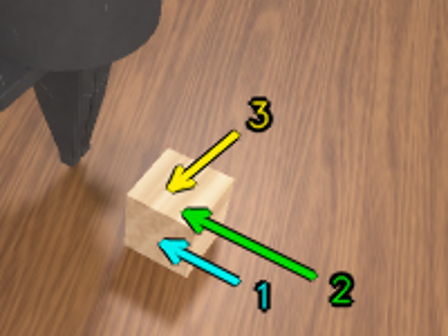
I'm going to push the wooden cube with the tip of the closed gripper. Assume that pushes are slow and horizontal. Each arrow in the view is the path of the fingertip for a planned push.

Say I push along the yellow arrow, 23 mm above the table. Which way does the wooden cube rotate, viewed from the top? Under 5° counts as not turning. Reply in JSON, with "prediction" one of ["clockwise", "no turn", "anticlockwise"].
{"prediction": "anticlockwise"}
